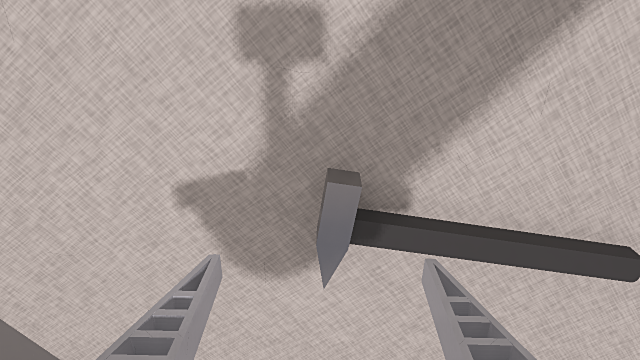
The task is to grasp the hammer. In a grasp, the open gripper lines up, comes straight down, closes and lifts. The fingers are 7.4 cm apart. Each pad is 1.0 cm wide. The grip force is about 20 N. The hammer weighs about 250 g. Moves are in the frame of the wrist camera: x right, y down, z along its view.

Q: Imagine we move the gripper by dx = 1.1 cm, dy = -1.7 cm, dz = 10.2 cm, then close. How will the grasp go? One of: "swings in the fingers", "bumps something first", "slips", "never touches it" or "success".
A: success

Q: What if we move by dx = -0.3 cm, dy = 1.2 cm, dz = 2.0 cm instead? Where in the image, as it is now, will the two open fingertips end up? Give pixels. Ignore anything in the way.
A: (227, 282) and (403, 286)

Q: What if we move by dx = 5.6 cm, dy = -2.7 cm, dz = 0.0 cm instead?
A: (373, 192) and (576, 196)

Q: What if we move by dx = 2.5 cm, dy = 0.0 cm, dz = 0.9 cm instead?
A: (292, 260) and (482, 264)

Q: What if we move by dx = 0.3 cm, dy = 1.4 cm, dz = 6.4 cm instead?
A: (257, 265) and (397, 267)

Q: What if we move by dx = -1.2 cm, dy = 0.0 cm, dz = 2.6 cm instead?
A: (207, 252) and (378, 256)

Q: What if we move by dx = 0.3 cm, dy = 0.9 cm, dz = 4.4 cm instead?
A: (250, 263) and (404, 266)

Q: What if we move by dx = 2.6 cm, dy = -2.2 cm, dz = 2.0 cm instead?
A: (294, 201) and (472, 205)
